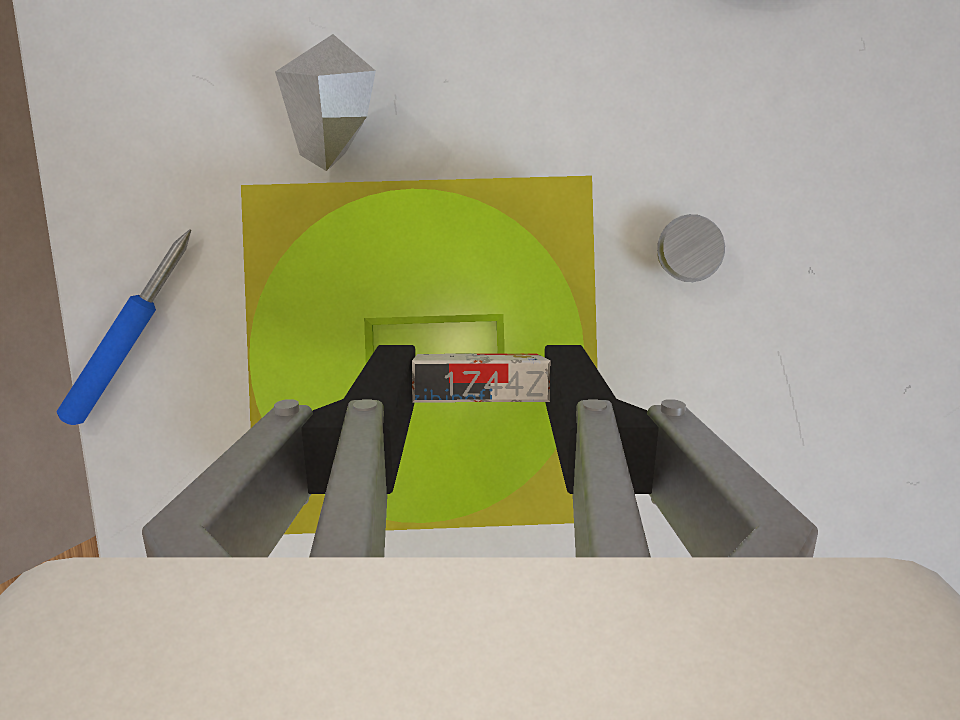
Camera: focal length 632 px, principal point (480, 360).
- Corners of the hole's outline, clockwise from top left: (371, 324), (497, 320), (498, 369), (372, 373)
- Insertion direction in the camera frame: [-0.02, -0.02, 1.00]
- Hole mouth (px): (435, 347)
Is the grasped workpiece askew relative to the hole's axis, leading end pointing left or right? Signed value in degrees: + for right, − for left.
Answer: -1
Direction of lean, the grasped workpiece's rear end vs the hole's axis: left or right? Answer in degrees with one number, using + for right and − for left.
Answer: 1
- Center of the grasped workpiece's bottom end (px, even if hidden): (477, 371)
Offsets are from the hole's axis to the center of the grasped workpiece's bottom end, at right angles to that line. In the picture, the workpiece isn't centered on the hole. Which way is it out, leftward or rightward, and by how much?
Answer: Rightward, 12.6 mm
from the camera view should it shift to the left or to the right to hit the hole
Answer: to the left
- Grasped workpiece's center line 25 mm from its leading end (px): (481, 381)
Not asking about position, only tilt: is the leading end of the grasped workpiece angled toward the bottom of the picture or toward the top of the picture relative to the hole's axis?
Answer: Up
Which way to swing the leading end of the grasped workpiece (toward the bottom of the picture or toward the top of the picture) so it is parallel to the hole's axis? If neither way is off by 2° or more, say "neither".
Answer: Down
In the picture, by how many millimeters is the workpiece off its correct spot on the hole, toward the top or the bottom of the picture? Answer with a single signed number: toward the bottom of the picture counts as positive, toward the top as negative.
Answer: +6.8 mm
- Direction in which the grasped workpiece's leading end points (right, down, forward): [-0.04, -0.08, 1.00]
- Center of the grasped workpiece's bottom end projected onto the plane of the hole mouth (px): (476, 369)
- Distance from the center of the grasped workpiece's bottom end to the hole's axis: 14.3 mm
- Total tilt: 3°
